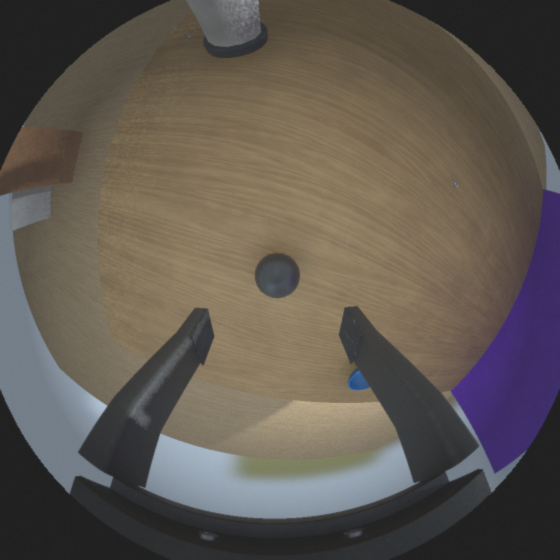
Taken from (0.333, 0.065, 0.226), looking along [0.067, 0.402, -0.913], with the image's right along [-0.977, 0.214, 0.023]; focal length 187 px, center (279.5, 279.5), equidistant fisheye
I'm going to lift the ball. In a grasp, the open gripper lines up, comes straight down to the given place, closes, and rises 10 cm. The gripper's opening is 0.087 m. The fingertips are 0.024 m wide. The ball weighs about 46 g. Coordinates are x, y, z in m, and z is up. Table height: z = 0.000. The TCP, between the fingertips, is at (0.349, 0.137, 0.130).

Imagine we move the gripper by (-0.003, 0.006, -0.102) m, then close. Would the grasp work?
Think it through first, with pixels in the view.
Open fingertips: (242, 272) and (317, 272)
Their height above the table: 0.028 m
Way in: clear.
The fingers overlap it by 0.025 m from their tips.
Width at the pads: 0.051 m
Once gripped, the pads press on it about 10° from head-on.
Weight: about 46 g
Center of mass: (277, 275), 0.004 m horizontally from the middle of where it's gripped
The pads can hold that.
Answer: Yes.
